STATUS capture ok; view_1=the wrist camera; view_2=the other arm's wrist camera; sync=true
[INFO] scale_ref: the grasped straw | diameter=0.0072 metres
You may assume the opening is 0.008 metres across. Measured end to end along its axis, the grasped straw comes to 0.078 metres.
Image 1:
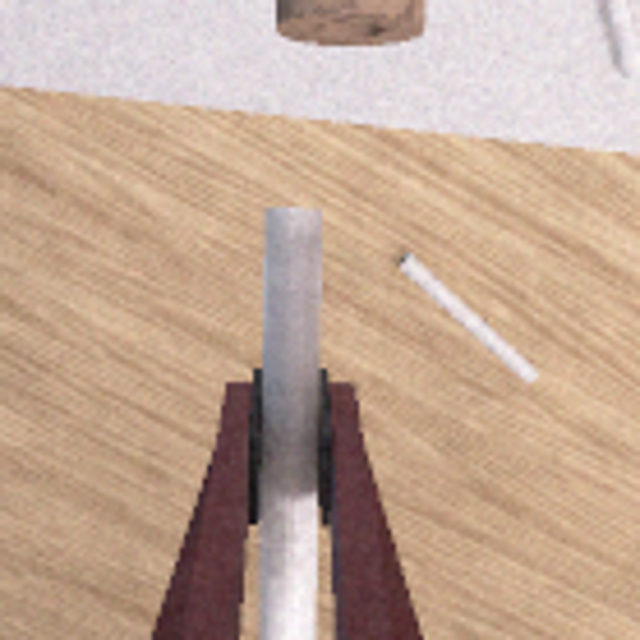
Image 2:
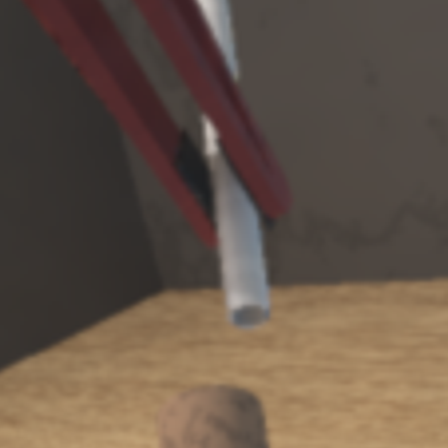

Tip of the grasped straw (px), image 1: [293, 210]
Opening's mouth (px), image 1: [350, 30]
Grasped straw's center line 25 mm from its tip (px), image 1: [290, 411]
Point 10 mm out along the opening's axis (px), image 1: [349, 118]
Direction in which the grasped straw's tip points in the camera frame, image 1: [0.02, -0.99, -0.10]
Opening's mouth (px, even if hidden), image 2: [210, 415]
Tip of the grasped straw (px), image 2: [249, 315]
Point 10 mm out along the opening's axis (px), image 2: [204, 363]
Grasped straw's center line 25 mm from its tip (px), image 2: [234, 203]
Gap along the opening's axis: 20 mm
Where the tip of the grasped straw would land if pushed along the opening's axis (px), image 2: [263, 416]
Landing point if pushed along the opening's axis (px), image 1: [294, 41]

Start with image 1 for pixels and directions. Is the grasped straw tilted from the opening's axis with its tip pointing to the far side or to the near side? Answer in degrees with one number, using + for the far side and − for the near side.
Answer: 0

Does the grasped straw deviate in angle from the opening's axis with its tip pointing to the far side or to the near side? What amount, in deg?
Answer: 0°

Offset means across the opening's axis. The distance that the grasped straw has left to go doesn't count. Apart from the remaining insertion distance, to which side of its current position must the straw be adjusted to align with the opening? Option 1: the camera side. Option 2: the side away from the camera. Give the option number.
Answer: 1

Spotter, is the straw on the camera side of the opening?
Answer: No
